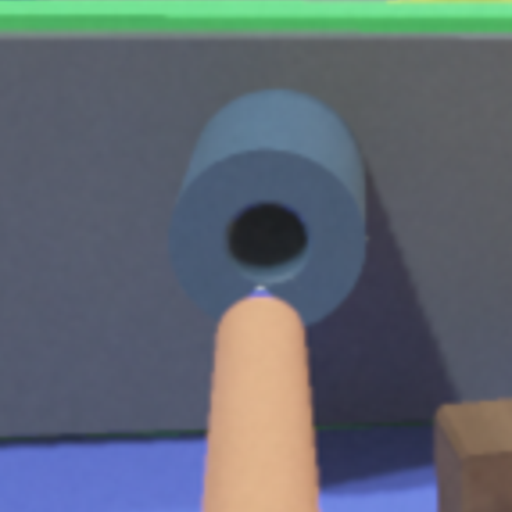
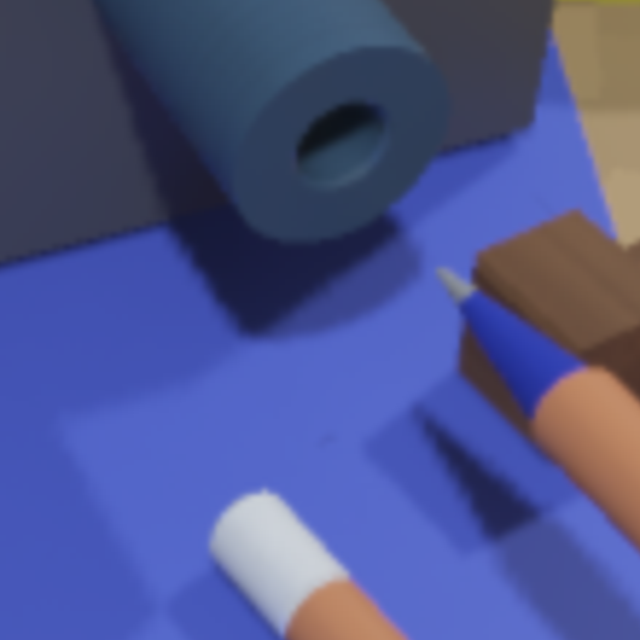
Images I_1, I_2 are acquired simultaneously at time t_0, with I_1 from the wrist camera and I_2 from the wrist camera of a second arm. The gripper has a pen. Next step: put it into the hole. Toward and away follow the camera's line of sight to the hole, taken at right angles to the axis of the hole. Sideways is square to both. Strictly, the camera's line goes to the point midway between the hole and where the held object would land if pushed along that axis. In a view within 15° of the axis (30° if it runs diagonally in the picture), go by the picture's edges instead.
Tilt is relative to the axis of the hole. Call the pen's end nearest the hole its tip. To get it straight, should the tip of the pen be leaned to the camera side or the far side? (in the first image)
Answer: Lean it 5° to the camera side.
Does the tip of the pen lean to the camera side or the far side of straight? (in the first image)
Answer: It leans to the far side, by 5°.
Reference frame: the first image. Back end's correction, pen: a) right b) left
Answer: b
